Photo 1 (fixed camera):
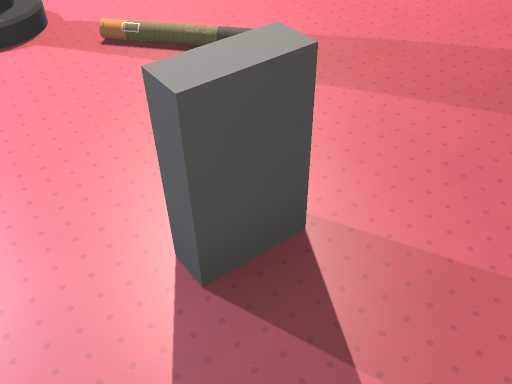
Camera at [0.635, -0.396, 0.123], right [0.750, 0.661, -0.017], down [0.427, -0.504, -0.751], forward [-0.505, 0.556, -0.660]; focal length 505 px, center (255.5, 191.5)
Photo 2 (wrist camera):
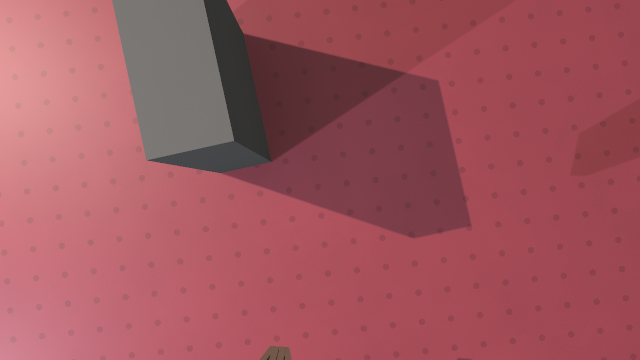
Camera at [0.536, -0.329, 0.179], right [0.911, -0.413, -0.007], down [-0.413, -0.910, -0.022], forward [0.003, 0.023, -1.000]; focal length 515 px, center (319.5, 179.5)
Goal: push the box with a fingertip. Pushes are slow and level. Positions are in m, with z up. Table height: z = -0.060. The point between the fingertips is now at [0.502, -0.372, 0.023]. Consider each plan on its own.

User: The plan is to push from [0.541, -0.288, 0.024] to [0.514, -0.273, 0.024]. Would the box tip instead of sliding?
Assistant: Yes

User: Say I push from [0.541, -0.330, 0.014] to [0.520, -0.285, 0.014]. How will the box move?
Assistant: It starts to tip over.
